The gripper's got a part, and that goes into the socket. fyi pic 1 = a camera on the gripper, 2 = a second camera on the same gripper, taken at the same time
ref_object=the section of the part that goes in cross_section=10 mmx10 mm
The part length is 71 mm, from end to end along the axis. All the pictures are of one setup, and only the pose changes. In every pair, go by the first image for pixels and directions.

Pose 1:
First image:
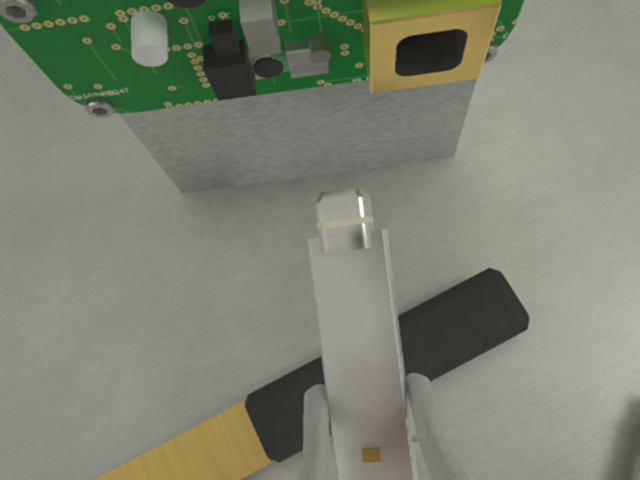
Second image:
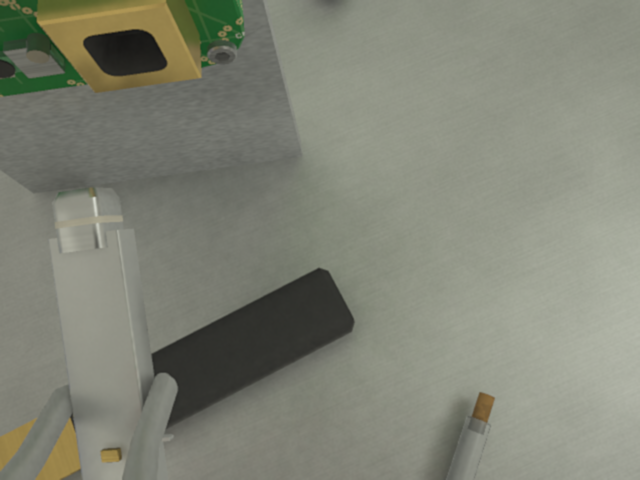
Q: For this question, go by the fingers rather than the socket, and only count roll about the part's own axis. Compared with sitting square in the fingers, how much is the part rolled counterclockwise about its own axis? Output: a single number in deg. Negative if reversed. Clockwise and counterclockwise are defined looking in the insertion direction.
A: 9
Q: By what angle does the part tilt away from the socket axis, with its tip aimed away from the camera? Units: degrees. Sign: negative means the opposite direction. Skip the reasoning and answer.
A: -20
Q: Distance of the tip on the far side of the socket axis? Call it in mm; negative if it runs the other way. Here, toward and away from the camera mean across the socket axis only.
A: 21
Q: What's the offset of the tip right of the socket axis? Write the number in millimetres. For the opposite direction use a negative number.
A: -19

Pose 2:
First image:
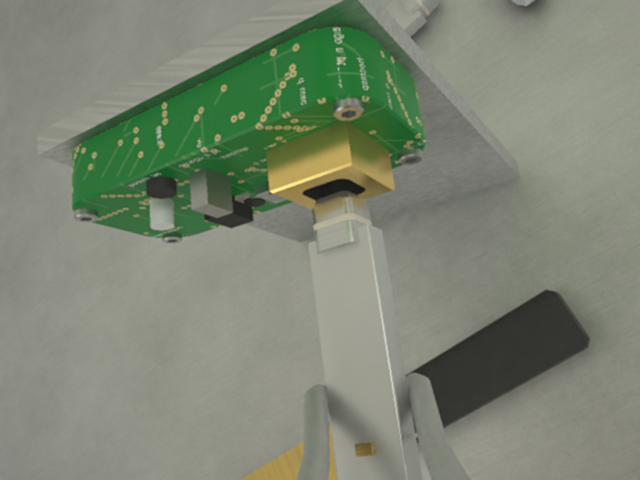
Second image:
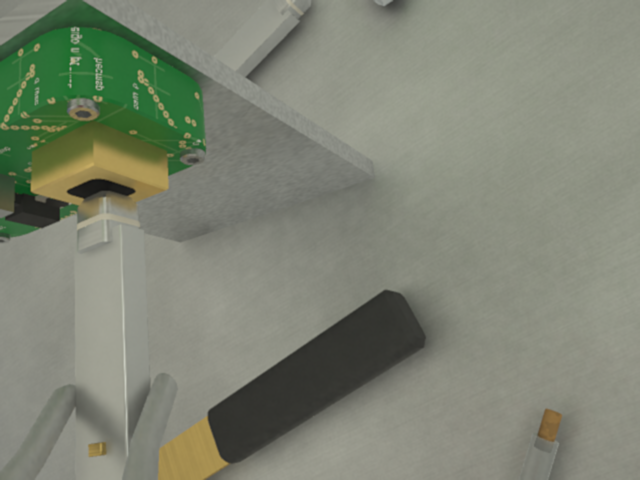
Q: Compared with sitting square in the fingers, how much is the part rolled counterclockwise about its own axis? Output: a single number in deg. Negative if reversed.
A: 29
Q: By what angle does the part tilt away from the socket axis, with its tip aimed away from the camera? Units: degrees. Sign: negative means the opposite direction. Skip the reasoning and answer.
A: 0
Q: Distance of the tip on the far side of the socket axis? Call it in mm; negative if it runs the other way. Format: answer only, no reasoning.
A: 1
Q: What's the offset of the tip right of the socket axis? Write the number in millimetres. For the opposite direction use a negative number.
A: 1

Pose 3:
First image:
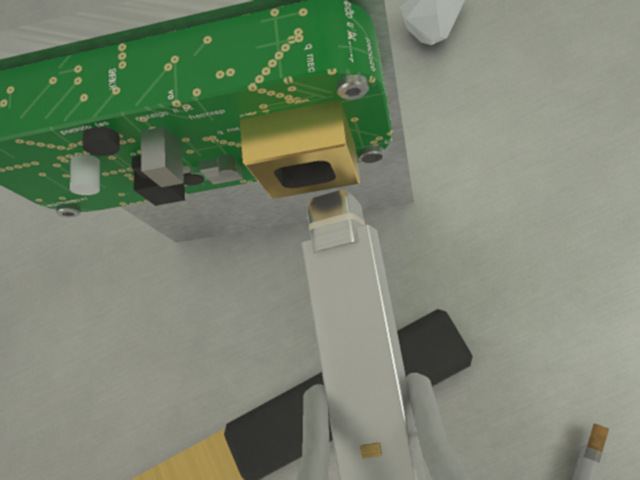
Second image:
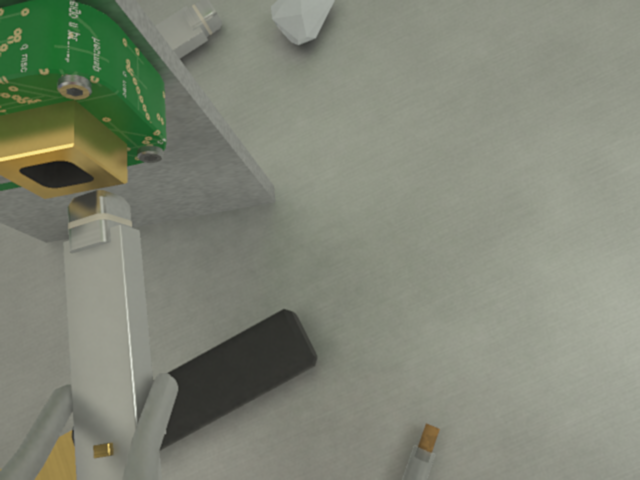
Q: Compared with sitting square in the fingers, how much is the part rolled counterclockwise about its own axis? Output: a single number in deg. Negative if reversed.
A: 18
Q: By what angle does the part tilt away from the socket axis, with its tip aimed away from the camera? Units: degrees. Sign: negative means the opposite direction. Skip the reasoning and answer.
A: -3
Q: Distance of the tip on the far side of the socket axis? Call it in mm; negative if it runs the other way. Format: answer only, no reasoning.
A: 8
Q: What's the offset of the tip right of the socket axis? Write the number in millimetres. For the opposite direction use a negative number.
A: 5

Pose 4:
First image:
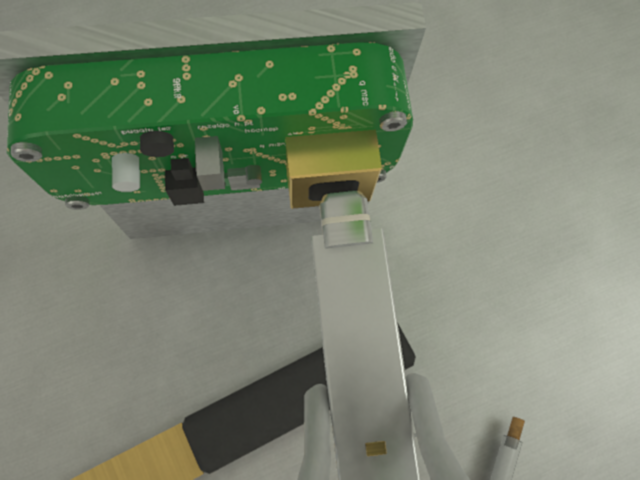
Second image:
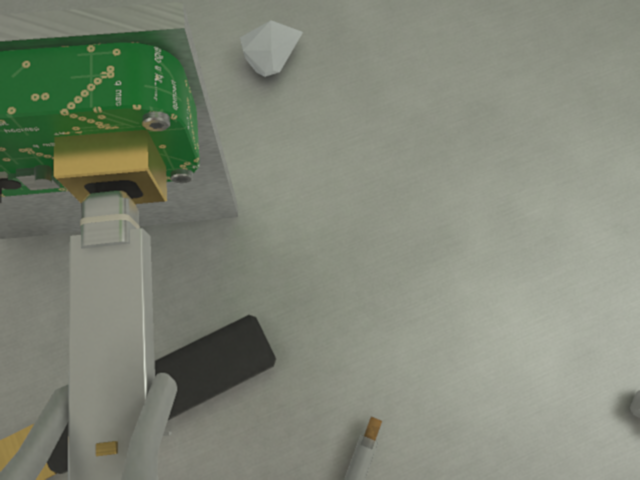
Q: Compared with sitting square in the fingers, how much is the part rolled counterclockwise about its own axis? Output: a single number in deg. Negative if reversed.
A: -4
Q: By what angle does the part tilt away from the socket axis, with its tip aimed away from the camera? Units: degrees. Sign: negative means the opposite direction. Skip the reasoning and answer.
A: 0
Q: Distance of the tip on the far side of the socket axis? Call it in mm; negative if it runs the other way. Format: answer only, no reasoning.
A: -6
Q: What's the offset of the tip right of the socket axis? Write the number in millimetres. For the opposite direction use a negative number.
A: 2

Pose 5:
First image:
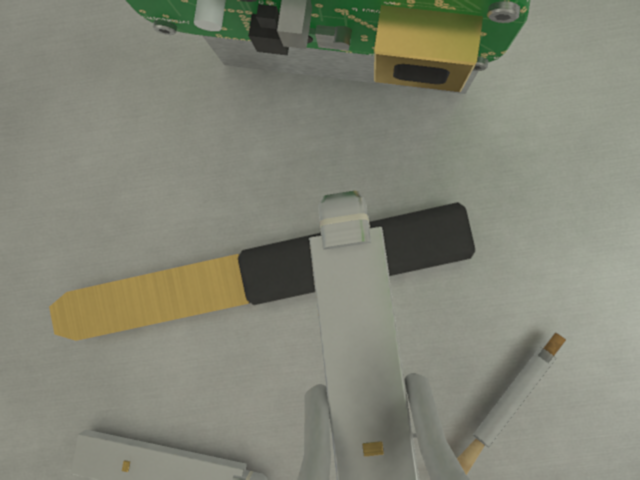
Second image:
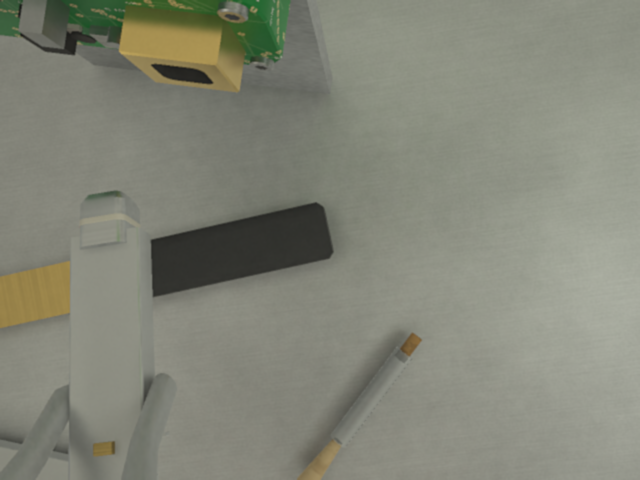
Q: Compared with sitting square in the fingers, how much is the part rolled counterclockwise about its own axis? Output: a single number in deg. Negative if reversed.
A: 4
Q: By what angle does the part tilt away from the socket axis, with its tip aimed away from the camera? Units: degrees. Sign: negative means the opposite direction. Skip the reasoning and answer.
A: 15
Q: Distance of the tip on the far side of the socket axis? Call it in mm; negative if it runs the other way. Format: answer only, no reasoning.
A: 3
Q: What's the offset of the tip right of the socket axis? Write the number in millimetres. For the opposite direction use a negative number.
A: -13
